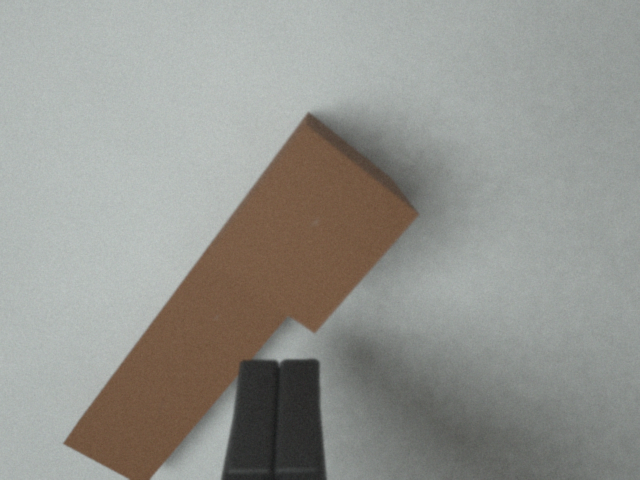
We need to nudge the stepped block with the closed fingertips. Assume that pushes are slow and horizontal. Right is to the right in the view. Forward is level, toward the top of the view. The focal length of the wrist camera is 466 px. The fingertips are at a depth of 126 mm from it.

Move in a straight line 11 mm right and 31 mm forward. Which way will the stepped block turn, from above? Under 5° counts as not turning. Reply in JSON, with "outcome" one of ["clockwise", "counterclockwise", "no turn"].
{"outcome": "counterclockwise"}

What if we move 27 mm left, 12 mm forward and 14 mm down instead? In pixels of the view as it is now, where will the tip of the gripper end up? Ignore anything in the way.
[190, 319]

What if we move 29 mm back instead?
[285, 467]

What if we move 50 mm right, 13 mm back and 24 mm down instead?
[440, 369]

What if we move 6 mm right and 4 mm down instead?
[304, 371]

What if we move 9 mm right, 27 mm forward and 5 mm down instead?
[315, 284]
